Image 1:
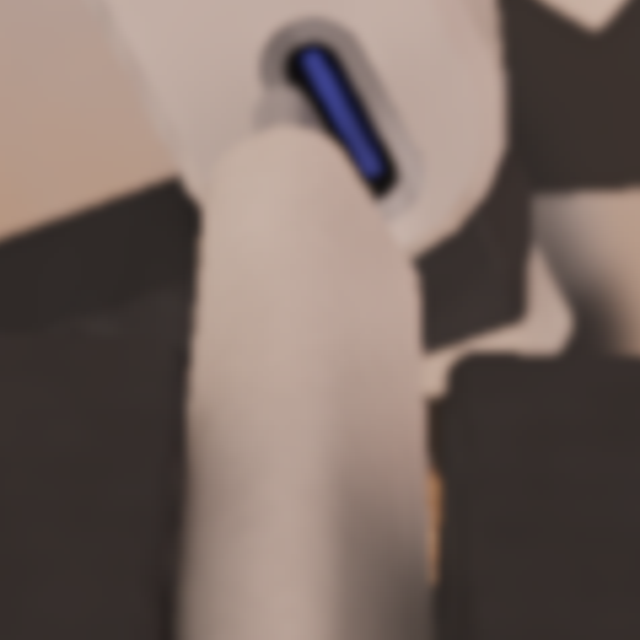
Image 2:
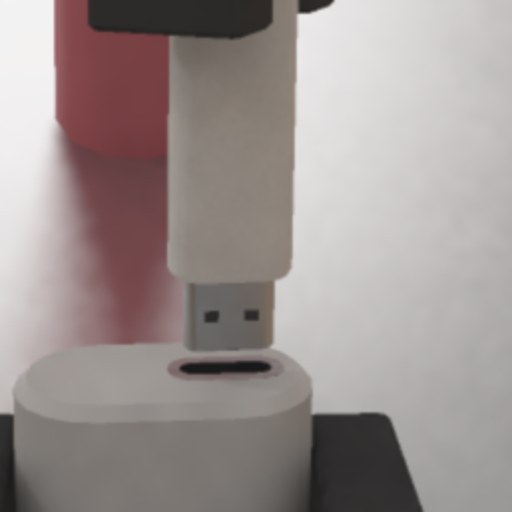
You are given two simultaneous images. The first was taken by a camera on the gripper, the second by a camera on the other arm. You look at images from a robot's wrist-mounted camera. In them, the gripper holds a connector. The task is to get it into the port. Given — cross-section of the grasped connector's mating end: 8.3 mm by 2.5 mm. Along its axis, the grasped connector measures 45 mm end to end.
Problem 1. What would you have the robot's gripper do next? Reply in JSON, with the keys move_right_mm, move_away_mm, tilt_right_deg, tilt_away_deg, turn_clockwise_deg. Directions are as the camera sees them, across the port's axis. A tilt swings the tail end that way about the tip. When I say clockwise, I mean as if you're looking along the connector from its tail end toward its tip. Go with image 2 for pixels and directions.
{"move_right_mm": -0.2, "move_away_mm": 1.4, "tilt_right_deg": 0, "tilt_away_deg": -1, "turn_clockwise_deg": 3}

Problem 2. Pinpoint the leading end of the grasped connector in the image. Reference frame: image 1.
(314, 162)

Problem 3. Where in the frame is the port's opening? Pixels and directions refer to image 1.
(341, 121)

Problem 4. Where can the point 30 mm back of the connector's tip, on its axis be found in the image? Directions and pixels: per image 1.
(308, 542)

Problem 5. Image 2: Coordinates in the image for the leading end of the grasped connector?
(228, 346)

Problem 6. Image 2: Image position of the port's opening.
(225, 368)

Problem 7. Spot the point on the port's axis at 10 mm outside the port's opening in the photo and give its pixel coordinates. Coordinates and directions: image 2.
(226, 263)

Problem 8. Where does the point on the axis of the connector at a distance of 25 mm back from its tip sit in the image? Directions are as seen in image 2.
(232, 74)

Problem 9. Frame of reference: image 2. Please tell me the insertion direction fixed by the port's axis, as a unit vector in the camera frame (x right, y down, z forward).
[0.00, 0.99, 0.15]

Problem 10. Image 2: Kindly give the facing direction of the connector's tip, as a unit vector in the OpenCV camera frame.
[-0.01, 0.99, 0.14]

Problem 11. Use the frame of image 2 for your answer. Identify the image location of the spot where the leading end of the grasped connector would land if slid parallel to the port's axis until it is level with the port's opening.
(228, 374)

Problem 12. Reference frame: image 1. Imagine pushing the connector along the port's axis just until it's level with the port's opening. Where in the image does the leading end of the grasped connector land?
(315, 135)

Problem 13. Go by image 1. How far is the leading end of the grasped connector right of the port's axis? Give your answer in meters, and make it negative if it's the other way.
-0.0012
